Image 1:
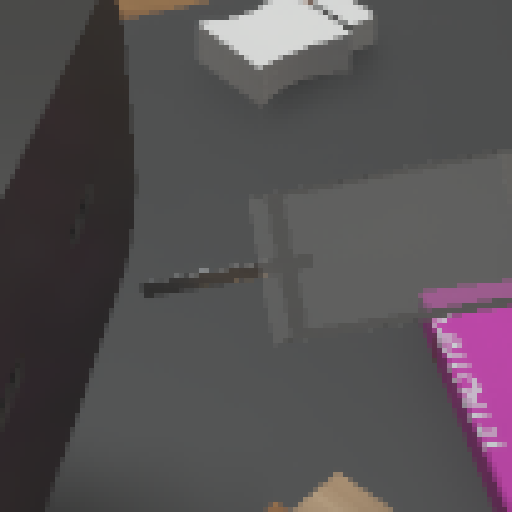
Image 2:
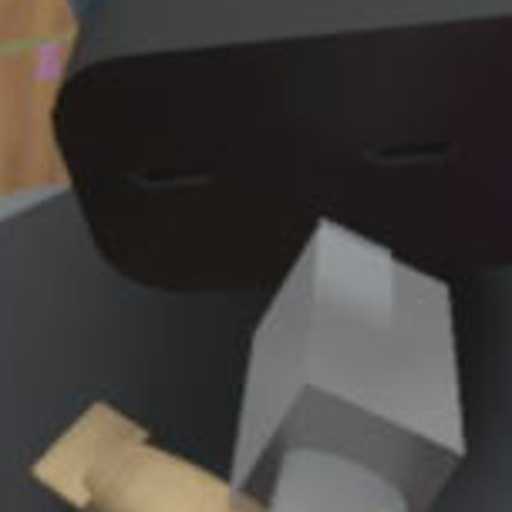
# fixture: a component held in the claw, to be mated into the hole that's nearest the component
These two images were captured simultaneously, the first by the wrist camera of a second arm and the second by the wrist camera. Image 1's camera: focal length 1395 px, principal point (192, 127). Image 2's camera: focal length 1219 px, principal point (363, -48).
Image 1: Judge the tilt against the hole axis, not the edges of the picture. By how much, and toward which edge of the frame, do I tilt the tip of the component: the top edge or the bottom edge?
14° toward the top edge

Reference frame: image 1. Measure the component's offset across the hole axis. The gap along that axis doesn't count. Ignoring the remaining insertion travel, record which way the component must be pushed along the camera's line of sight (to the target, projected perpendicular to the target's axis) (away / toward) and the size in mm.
Away, 4 mm

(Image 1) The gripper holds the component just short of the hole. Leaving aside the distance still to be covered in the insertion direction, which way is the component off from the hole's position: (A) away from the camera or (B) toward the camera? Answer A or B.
B

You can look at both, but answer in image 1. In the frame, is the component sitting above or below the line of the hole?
Below

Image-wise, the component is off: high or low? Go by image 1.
Low

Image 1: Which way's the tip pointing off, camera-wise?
Away from the camera.

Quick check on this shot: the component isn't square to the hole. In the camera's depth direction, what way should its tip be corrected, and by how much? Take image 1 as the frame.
Toward the camera, 9°

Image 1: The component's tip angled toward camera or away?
away

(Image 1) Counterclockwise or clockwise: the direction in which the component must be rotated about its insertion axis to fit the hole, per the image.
counterclockwise

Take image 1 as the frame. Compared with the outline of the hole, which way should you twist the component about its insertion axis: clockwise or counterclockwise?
Twist it counterclockwise.
